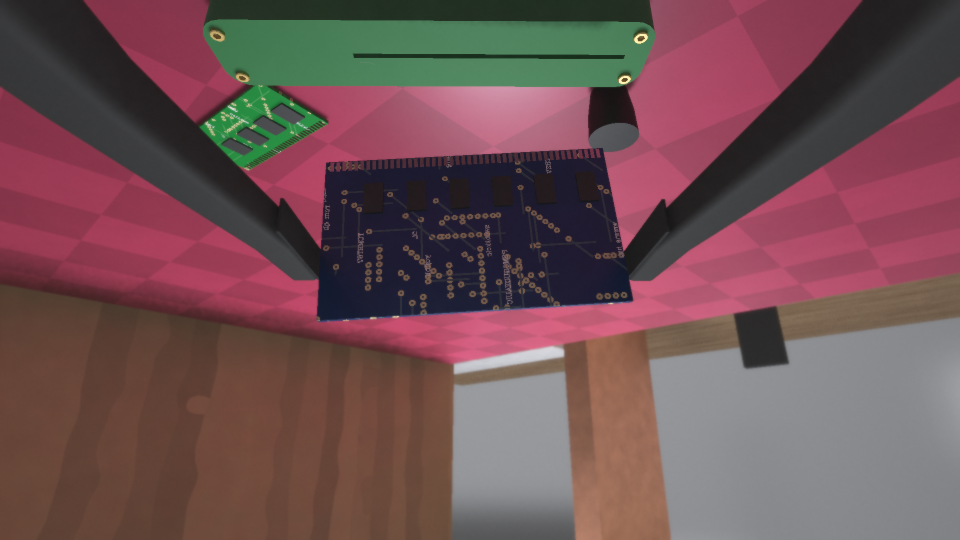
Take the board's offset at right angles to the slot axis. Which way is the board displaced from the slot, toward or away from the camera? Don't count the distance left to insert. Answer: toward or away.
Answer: away
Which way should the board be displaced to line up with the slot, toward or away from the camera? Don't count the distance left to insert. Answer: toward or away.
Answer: toward
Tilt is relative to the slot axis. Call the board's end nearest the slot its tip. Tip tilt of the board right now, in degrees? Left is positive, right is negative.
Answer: +4°
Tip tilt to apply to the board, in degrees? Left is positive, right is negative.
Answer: -4°
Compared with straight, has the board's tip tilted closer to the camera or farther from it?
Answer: Farther from the camera.
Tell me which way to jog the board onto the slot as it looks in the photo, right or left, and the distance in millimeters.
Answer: Right, 8.2 millimeters
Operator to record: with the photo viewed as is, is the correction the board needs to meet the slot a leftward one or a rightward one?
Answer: Rightward
